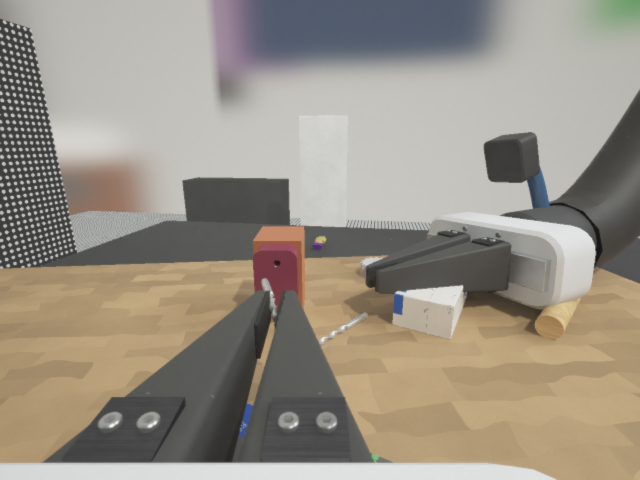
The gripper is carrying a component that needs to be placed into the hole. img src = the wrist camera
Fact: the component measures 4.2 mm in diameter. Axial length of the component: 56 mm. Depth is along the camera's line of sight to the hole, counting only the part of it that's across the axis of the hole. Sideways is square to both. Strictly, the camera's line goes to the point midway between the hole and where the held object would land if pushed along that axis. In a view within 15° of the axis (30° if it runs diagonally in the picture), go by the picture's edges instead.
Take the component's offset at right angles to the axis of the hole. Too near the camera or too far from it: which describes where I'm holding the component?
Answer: Too far from it.
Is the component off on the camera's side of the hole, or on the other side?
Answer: the other side
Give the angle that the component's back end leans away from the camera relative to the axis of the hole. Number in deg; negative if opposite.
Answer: -10
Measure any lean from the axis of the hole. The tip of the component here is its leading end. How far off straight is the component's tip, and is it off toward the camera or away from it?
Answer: 10°, away from the camera
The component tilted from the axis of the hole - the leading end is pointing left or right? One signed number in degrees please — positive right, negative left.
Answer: -12
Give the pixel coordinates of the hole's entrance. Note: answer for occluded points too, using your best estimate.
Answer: [276, 263]
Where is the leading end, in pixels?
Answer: [264, 281]
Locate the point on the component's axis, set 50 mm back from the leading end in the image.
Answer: [275, 314]
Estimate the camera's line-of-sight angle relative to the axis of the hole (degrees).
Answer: 21 degrees
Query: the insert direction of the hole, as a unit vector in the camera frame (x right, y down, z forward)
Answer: [0.00, -0.27, 0.96]
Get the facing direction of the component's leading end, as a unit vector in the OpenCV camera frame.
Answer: [-0.26, -0.18, 0.95]
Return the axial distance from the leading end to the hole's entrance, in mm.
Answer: 30 mm
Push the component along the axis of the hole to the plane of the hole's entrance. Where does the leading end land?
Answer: [271, 264]
